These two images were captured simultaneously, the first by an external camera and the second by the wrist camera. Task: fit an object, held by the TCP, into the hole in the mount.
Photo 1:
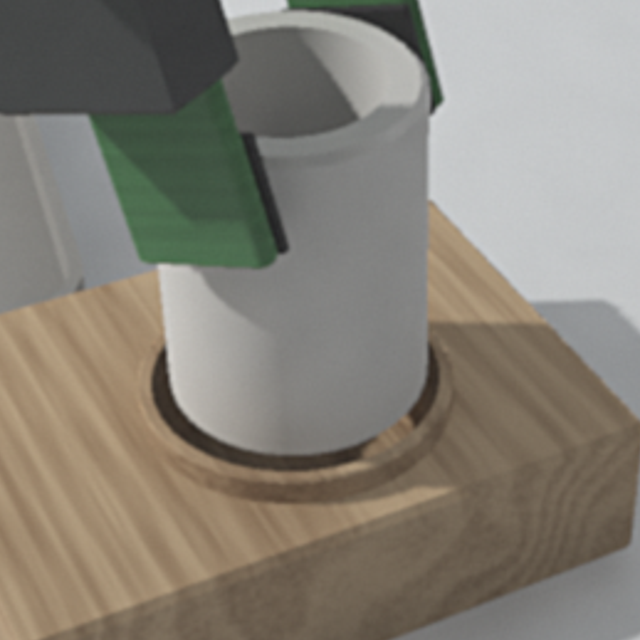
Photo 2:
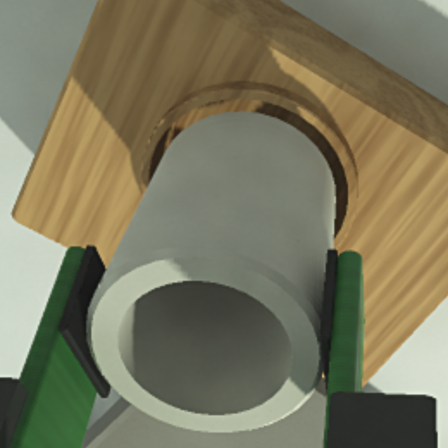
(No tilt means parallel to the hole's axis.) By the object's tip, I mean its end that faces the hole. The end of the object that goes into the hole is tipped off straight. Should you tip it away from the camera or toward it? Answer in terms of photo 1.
toward
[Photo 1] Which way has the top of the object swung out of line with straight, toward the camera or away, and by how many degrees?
Toward the camera, 2°
